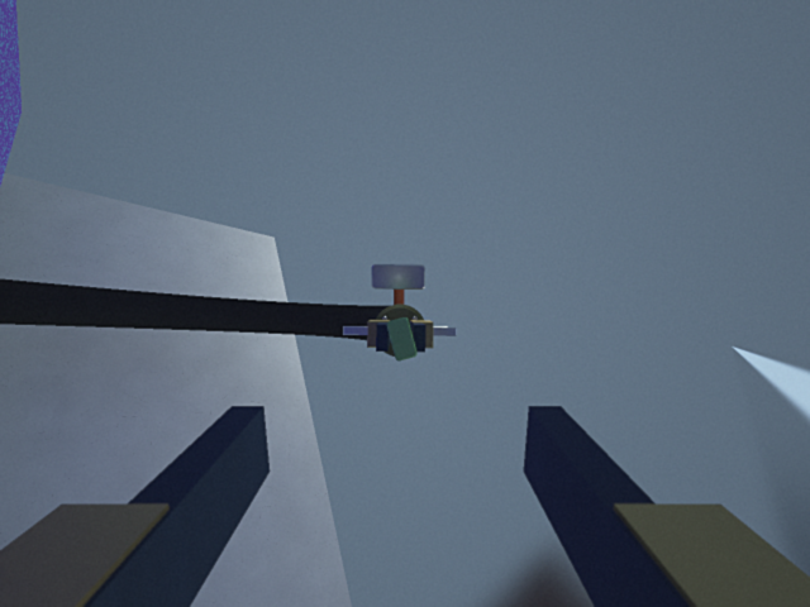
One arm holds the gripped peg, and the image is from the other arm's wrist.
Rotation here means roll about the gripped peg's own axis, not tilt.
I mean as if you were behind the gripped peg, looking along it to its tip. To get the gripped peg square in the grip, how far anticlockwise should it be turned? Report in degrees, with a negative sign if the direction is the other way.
16
